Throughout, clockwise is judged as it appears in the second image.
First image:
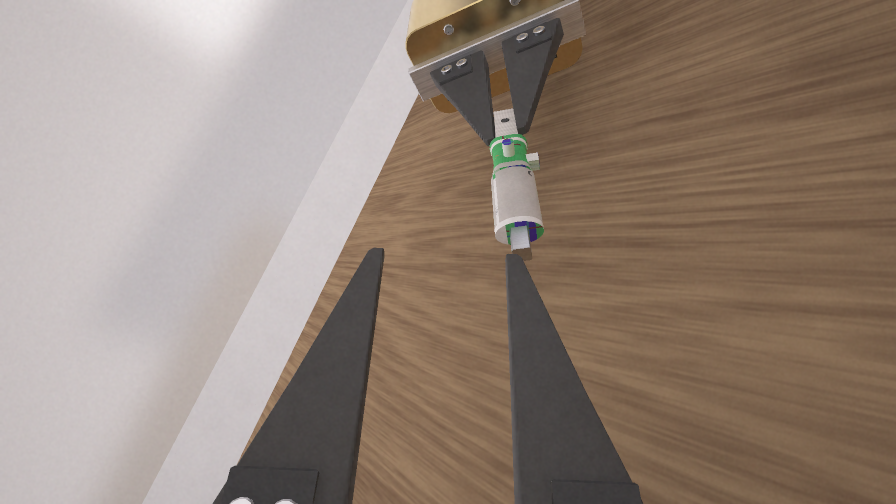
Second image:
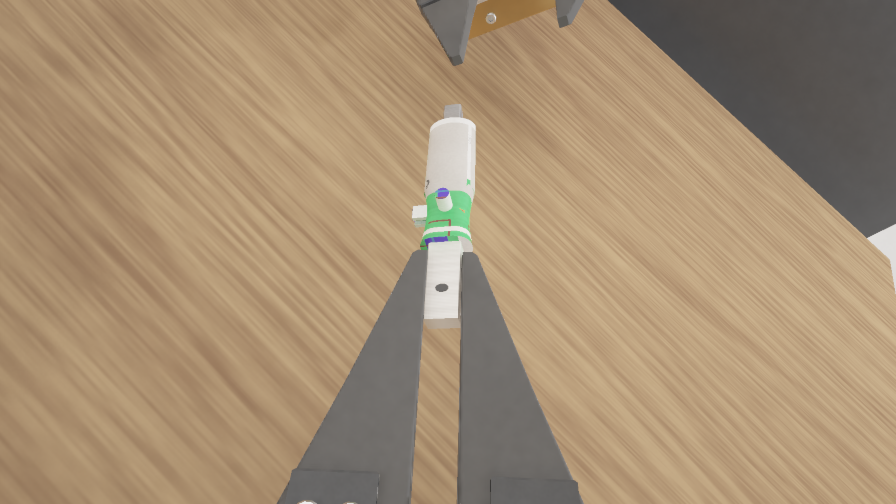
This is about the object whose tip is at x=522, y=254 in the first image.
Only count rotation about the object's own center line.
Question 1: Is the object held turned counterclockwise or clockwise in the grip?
Counterclockwise
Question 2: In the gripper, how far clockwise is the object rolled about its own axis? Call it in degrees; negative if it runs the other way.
-12
